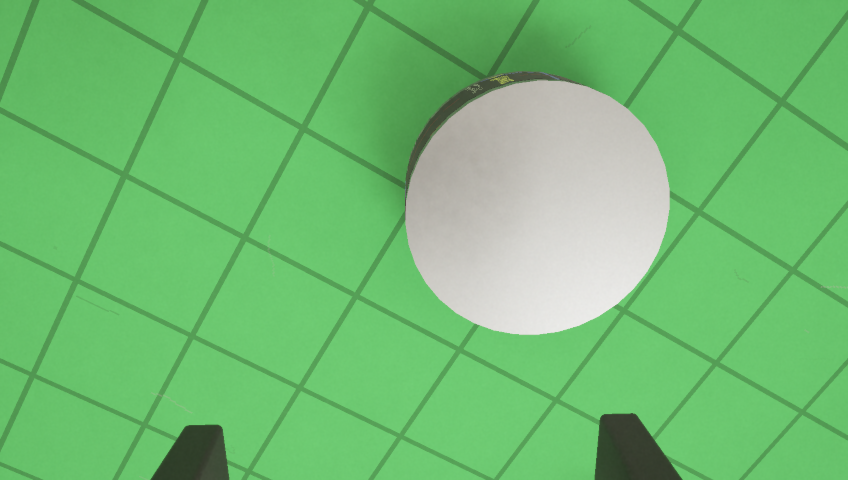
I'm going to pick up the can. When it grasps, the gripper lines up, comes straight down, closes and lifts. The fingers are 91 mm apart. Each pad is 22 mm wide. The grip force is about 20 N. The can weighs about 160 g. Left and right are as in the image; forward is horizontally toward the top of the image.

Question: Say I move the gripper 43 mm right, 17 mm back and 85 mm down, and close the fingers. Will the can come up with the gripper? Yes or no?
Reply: No

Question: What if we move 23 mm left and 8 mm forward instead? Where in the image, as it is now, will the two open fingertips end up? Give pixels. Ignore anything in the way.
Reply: (128, 436) and (506, 426)

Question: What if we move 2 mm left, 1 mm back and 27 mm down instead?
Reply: (246, 403) and (565, 394)

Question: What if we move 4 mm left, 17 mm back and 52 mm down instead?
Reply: (260, 400) and (536, 393)

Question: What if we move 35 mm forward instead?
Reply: (210, 334) and (608, 324)

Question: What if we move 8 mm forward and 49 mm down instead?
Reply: (265, 336) and (555, 329)
